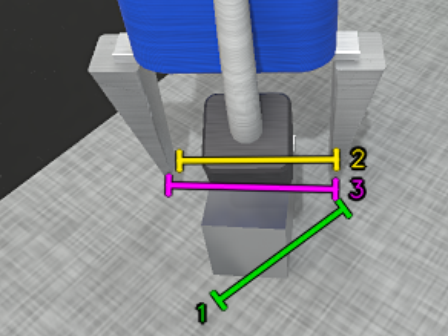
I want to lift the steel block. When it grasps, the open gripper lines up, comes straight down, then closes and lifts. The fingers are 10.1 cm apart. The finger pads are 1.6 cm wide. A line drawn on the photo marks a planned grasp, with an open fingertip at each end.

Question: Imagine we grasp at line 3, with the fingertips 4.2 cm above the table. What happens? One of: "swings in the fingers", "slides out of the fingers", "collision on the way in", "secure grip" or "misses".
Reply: secure grip
